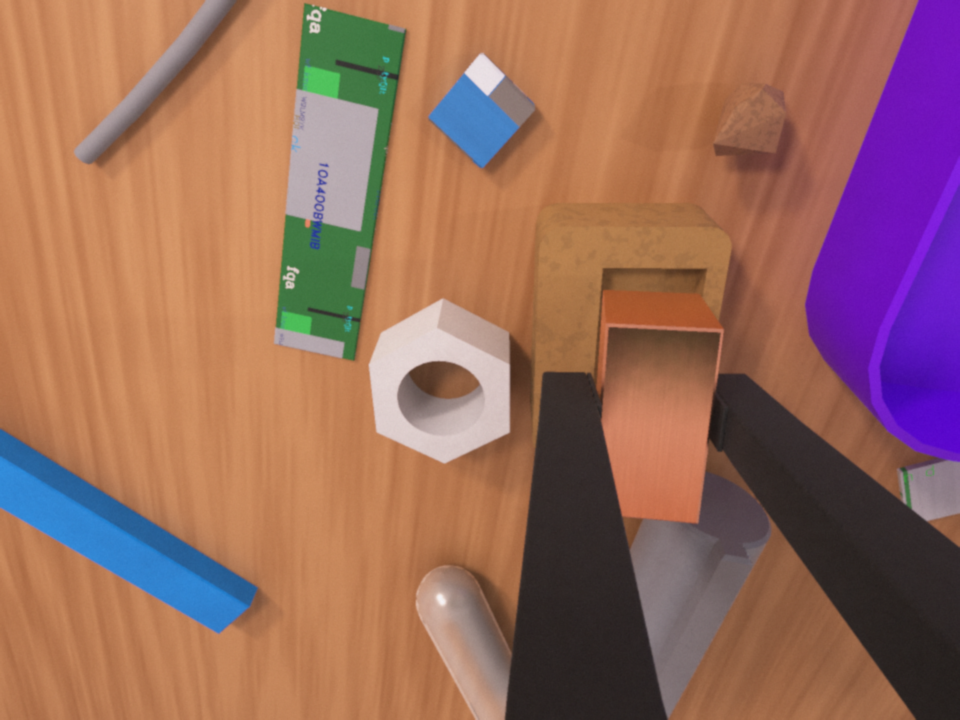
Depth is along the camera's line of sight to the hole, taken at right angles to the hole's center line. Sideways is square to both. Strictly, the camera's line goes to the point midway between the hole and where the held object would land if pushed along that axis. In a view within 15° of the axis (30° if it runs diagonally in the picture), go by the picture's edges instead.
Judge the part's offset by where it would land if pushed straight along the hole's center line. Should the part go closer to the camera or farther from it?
Farther
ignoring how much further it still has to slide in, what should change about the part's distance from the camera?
make it farther
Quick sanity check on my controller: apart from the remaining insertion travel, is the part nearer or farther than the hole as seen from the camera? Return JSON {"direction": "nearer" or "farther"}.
{"direction": "nearer"}
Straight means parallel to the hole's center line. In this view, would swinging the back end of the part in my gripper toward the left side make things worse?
Yes
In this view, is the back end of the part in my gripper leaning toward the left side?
Yes
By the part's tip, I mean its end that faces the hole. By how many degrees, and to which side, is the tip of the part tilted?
3° to the right
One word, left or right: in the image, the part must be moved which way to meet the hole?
right
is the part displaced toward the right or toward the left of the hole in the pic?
toward the left
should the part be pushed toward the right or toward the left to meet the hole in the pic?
toward the right
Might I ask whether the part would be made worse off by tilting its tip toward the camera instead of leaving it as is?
No
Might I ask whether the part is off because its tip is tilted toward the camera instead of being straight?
No
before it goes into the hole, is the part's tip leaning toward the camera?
no
